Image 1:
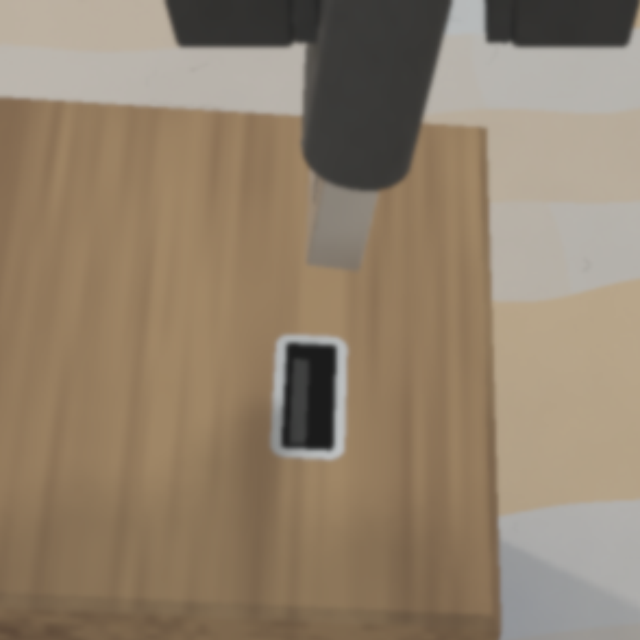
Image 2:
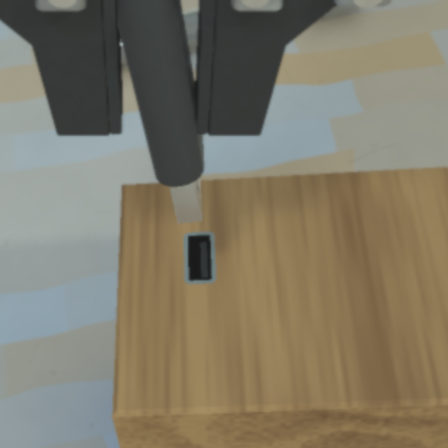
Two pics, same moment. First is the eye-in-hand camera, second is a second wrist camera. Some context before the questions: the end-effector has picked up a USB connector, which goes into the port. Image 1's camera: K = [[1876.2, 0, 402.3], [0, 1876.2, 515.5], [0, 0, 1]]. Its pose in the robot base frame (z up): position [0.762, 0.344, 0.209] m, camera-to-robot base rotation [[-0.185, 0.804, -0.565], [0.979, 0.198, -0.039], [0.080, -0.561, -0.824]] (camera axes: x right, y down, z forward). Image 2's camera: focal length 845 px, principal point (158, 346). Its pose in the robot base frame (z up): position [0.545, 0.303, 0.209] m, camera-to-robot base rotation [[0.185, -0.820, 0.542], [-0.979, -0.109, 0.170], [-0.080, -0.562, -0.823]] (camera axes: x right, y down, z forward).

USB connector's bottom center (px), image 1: (334, 215)
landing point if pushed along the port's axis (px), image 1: (322, 369)
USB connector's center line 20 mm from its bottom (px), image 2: (172, 116)
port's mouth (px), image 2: (199, 257)
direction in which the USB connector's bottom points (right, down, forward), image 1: [-0.18, 0.55, 0.81]
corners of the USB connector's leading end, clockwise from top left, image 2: (177, 178), (200, 175), (202, 221), (178, 224)
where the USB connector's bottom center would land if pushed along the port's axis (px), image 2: (194, 269)
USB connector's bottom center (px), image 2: (189, 199)
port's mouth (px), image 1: (309, 395)
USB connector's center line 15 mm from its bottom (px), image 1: (362, 82)
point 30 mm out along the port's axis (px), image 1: (324, 159)

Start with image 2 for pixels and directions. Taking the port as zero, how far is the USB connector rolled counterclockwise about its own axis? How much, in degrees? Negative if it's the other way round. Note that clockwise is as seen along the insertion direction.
0

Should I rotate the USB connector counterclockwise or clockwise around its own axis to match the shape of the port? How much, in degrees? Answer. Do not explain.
0°

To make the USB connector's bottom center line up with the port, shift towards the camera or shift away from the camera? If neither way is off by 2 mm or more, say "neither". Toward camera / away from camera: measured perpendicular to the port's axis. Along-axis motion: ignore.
away

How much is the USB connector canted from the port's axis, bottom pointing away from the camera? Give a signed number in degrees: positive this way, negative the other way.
0
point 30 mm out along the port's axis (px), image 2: (192, 148)

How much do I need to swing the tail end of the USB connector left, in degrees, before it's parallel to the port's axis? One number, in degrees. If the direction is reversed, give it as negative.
-6
